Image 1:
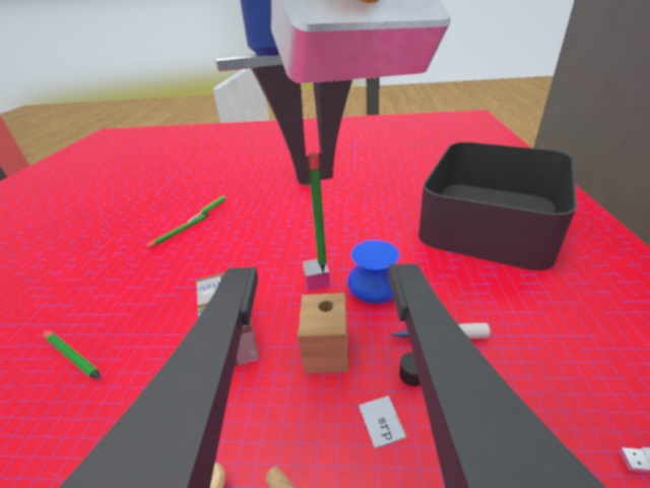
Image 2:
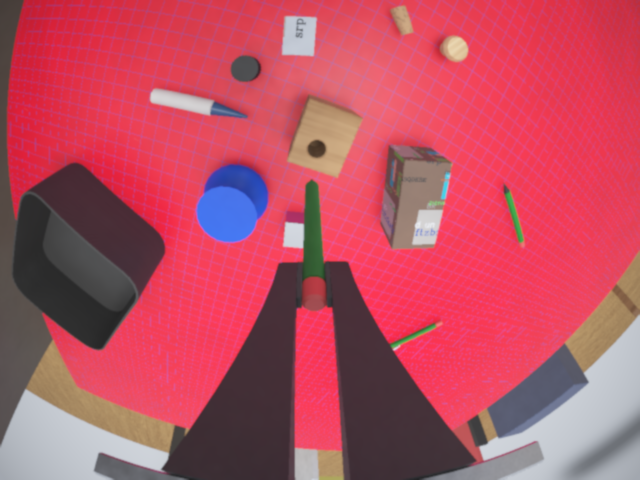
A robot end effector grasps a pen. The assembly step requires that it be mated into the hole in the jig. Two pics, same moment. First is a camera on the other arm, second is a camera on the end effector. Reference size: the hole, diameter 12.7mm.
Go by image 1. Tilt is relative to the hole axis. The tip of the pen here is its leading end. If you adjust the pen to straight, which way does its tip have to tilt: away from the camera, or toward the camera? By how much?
Away from the camera, 2 degrees
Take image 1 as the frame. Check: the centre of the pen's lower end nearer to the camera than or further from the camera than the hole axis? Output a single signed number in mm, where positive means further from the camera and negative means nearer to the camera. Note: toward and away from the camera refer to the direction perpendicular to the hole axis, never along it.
13.3
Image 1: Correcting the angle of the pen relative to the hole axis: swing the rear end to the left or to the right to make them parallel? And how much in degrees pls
Left, 1°
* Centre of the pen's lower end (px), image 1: (323, 273)
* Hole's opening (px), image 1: (325, 305)
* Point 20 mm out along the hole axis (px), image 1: (324, 287)
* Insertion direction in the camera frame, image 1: [0.06, 0.82, 0.57]
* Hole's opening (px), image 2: (316, 149)
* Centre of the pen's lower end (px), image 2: (311, 179)
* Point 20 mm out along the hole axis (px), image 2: (318, 157)
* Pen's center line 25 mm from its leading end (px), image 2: (312, 197)
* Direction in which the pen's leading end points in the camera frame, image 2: [-0.03, -0.57, 0.82]
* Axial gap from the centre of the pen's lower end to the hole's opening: 24.4 mm
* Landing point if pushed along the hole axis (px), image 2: (310, 167)
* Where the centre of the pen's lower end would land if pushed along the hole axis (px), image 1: (325, 294)
